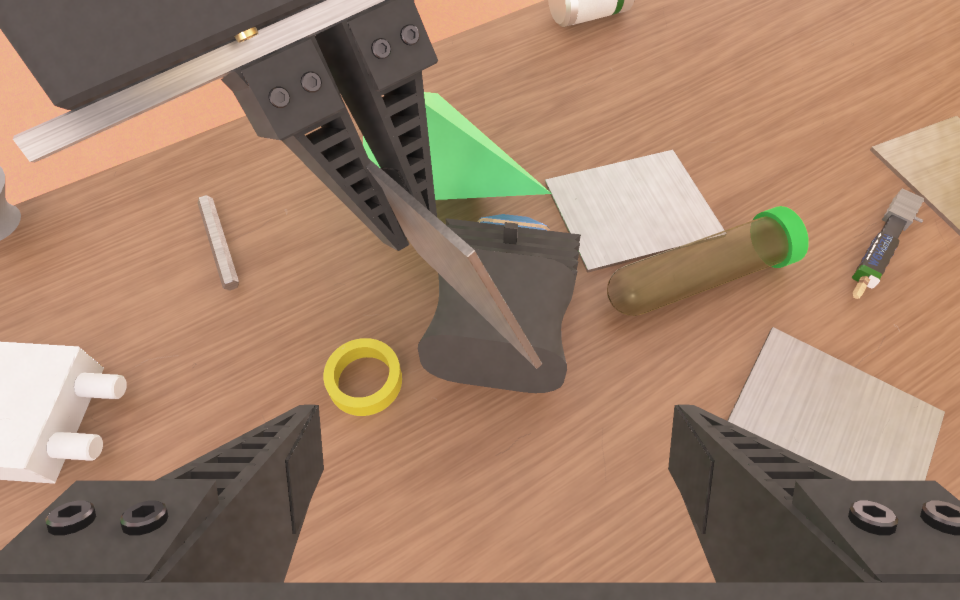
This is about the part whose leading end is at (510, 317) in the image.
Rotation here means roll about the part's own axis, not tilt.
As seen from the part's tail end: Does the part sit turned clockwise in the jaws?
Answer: yes
